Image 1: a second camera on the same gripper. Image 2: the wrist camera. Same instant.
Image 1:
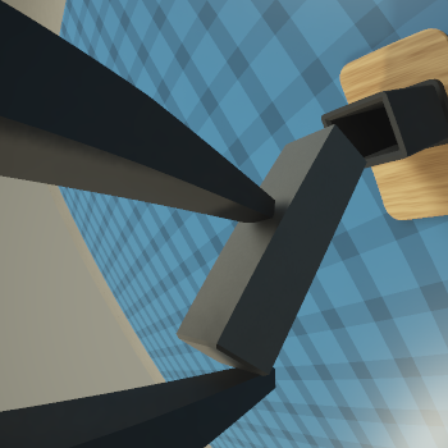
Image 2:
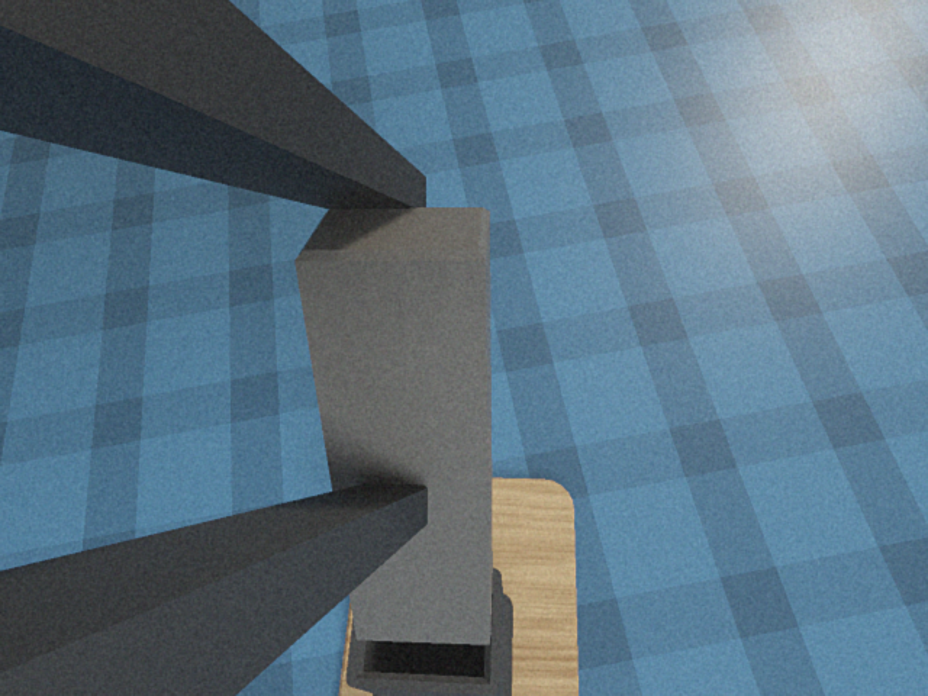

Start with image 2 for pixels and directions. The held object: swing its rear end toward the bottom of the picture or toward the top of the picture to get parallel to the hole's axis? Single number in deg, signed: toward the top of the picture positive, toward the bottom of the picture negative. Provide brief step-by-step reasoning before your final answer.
Leading end at (428, 605)
50 mm back along its center line: (408, 360)
If it were straight, that would be at (377, 532)
The difference has a component of 190.4 px toward the top of the picture
At about 7.61 px/mm, that's 190.4 / 7.61 = 25.0 mm
Its rear end leans asin(25.0 / 50) = 30° that way, so its leading end points toward the bottom of the picture
Final answer: -30

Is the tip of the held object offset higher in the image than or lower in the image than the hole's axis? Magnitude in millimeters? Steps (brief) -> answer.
Leading end at (428, 605), hole at (425, 625)
Gap along the axis ≈ 17.3 mm
Pushed straight in, it lands at (438, 620)
Its miss has a component of 5.3 px toward the top of the picture
Scale that way ≈ 5.49 px/mm
Offset = 5.3 / 5.49 = 1.0 mm
Final answer: 1.0 mm higher

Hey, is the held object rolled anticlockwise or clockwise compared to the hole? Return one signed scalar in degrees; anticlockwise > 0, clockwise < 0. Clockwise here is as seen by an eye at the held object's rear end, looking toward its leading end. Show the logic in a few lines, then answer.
Across its leading end, its midline runs from (370, 603) to (486, 607)
Matched to the hole, that would run from (370, 603) to (486, 608)
So it's rolled about 1° anticlockwise
Final answer: 1

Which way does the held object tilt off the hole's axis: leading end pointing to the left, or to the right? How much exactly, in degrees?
2° left
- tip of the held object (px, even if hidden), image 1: (326, 150)
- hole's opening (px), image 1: (361, 134)
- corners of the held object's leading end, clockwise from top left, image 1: (290, 143), (335, 125), (364, 158), (318, 172)
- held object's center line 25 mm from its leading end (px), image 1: (293, 211)
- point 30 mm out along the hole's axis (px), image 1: (303, 155)
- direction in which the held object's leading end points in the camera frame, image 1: [0.40, -0.85, 0.33]
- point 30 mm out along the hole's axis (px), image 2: (403, 599)
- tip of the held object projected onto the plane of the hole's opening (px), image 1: (357, 139)

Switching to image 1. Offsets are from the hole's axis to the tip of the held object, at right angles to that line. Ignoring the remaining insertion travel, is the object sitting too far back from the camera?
Yes.

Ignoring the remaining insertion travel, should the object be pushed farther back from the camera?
No.

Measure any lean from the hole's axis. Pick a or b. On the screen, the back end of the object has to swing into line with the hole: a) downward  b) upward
b

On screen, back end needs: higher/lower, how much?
Higher, 30°
